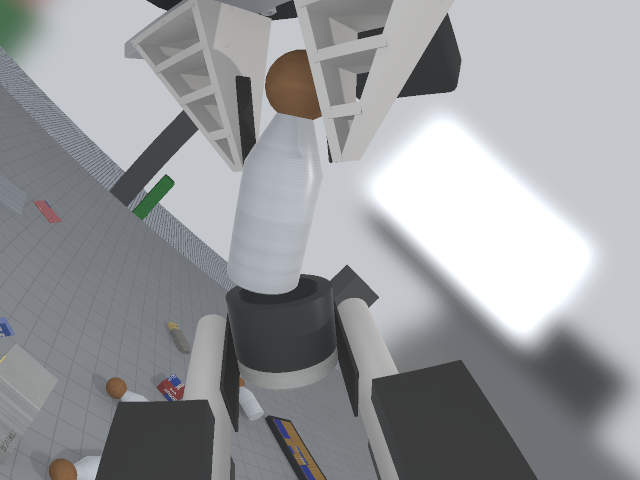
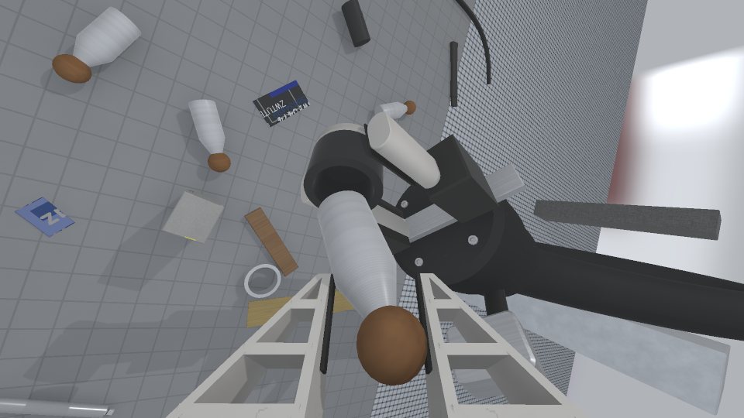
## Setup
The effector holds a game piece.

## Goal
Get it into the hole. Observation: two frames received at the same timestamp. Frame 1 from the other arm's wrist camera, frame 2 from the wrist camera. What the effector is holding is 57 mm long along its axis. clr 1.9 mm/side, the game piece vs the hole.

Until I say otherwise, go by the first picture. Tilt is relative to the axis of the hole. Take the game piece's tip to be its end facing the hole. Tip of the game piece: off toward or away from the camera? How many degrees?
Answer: Away, 12°
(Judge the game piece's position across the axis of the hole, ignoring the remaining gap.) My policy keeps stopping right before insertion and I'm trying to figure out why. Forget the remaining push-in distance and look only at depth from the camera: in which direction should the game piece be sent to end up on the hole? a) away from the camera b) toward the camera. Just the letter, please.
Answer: a
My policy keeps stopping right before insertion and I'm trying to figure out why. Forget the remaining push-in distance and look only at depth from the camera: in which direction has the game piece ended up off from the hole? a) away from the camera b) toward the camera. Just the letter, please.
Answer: b
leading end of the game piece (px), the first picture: (262, 276)
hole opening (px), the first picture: (278, 289)
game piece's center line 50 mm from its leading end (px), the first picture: (303, 78)
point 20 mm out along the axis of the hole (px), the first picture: (269, 216)
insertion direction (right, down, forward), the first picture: [0.09, 0.98, 0.19]
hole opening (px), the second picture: (343, 190)
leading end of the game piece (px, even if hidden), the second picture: (342, 210)
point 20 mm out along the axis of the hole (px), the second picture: (337, 233)
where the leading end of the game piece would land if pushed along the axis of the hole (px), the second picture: (344, 200)
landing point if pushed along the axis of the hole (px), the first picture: (265, 295)
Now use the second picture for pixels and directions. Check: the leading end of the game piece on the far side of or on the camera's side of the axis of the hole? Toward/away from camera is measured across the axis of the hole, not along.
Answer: far side
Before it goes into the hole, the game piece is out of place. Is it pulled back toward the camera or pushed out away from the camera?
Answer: Pushed out
